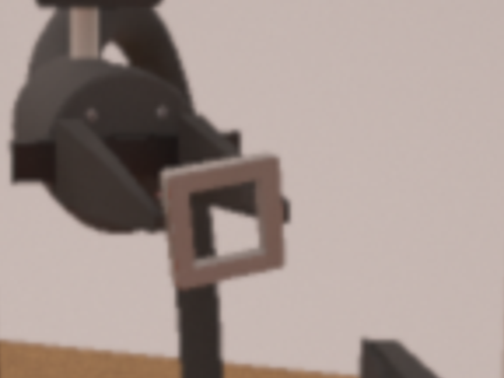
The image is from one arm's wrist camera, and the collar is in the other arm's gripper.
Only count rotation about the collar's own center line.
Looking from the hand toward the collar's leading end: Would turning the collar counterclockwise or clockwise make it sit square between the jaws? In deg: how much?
Counterclockwise, 7 deg

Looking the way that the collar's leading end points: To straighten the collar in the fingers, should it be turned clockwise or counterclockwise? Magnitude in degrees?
Counterclockwise, 7 deg
